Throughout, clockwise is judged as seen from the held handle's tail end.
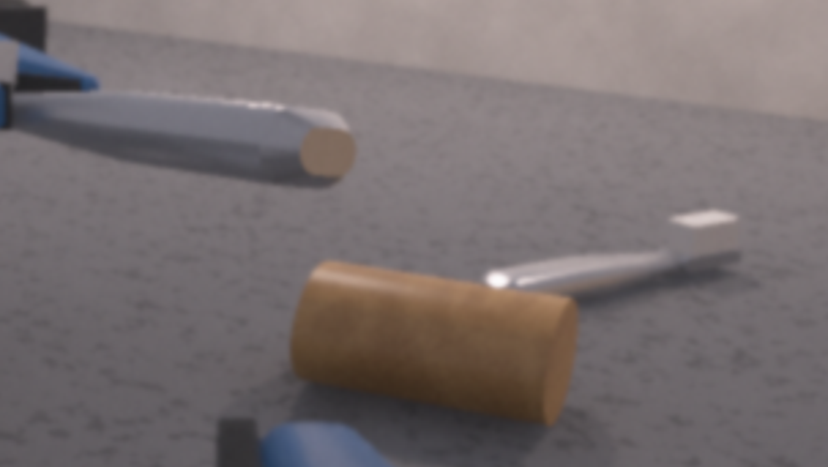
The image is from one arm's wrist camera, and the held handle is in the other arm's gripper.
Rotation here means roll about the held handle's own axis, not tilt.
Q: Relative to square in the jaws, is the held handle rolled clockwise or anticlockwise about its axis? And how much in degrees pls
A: 8° anticlockwise
